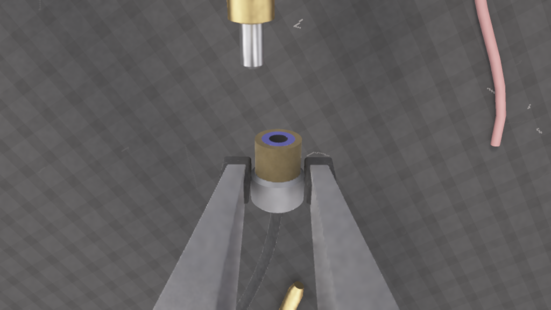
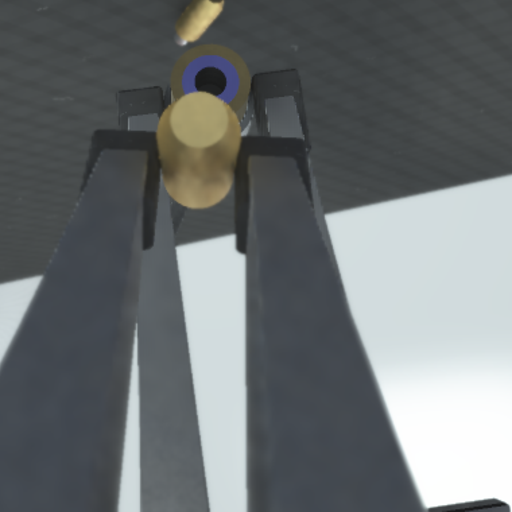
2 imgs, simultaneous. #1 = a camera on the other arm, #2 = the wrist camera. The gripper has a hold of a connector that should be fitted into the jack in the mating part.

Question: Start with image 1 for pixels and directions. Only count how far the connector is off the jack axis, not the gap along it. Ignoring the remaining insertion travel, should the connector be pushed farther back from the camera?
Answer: Yes.

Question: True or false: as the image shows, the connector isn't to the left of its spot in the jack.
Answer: False

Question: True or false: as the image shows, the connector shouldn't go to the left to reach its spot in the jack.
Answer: True
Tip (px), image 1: [252, 66]
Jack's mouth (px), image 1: [278, 138]
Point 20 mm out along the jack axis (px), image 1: [279, 79]
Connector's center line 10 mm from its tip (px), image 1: [251, 22]
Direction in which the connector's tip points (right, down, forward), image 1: [0.00, 0.87, 0.49]
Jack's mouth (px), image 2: [210, 81]
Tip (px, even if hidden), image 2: [197, 187]
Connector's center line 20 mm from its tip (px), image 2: [198, 160]
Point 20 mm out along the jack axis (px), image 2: [213, 46]
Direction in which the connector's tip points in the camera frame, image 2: [-0.01, 0.25, 0.97]
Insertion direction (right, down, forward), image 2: [-0.02, 0.27, 0.96]
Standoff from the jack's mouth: 31.6 mm
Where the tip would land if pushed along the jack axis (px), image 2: [195, 223]
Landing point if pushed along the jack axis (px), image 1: [253, 181]
